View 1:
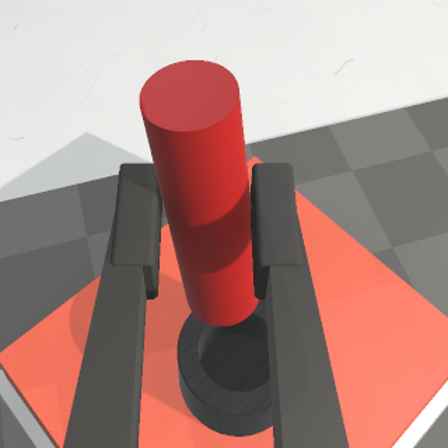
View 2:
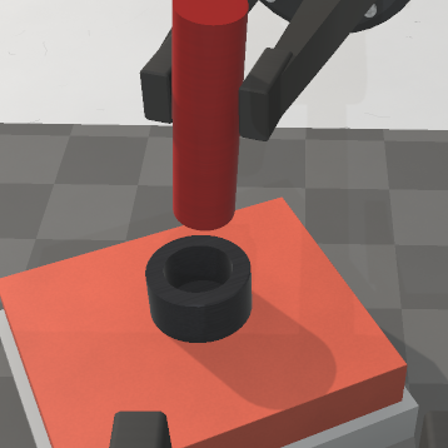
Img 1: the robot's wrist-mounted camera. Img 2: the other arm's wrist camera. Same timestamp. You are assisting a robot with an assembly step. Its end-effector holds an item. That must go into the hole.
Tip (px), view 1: (223, 291)
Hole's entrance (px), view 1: (239, 349)
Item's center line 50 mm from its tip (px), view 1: (197, 142)
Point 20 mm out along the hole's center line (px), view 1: (242, 313)
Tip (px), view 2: (204, 208)
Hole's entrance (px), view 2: (198, 268)
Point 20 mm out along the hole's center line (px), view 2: (193, 215)
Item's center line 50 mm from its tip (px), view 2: (208, 50)
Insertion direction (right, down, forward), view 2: [-0.01, 0.72, 0.69]
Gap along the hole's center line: 25.3 mm
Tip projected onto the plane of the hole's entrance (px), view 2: (209, 277)
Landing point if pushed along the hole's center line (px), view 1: (221, 338)

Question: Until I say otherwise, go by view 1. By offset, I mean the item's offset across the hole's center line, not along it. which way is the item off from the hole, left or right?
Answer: left

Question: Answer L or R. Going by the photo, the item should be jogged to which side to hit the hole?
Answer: R

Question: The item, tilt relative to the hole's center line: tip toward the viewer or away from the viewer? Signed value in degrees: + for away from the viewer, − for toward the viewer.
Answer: -3

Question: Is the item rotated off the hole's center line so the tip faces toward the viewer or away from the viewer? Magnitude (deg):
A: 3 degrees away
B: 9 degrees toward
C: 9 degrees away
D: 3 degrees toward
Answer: D

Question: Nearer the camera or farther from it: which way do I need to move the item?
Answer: Nearer the camera.

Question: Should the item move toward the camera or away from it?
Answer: toward

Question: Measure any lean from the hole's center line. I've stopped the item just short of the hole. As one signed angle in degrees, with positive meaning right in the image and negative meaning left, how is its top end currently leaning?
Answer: -6°

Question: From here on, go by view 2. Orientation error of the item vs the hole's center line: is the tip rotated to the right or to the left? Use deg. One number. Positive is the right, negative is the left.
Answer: -4

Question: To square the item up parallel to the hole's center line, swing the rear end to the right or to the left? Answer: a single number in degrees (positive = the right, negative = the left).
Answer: -4
